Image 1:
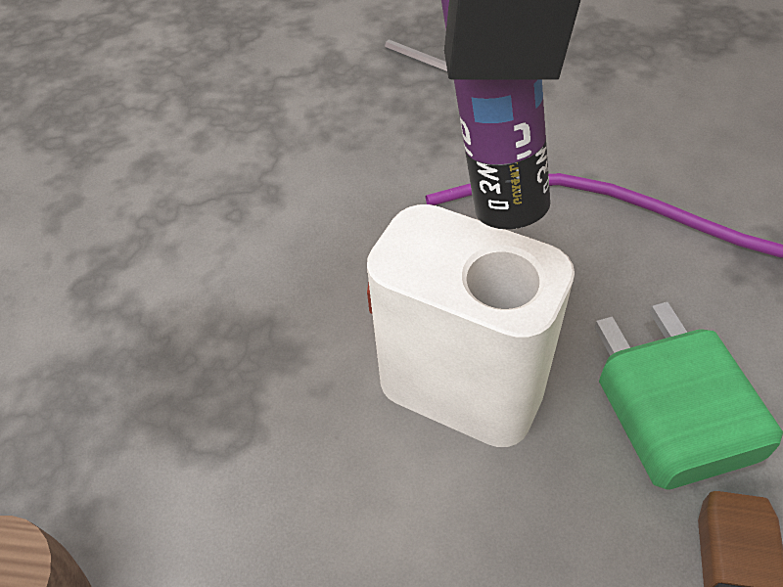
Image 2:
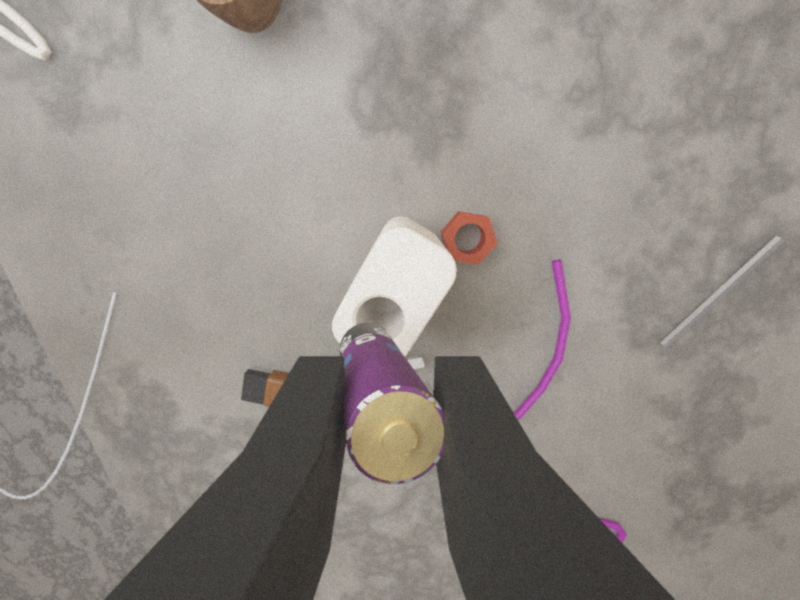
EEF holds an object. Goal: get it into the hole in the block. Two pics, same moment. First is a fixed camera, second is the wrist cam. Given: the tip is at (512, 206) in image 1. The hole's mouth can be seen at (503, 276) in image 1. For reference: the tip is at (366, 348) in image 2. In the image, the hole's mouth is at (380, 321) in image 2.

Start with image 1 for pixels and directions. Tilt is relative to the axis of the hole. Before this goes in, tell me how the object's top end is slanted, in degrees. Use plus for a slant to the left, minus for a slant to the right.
+11°

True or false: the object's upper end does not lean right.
true

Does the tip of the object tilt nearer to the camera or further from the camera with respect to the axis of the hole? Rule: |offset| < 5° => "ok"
Nearer

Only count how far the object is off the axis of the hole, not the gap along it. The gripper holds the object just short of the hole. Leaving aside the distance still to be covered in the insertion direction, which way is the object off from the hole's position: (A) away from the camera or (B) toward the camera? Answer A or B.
B

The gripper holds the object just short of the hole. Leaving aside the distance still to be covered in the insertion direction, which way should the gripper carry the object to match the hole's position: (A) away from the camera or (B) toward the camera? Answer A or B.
A
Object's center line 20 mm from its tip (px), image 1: (504, 136)
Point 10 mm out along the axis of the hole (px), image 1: (506, 253)
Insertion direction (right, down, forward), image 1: [0.05, 0.60, 0.80]
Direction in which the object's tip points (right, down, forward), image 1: [0.20, 0.71, 0.67]
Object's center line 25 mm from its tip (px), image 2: (374, 370)
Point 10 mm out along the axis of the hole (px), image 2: (378, 329)
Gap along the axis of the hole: 31 mm
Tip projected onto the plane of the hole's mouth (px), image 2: (372, 319)
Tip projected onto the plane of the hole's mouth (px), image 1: (502, 284)

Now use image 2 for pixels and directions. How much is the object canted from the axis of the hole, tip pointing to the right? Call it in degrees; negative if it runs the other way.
-8

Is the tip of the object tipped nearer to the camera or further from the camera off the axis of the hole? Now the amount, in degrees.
11° further

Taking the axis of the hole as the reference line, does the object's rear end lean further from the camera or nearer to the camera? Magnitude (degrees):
11° nearer
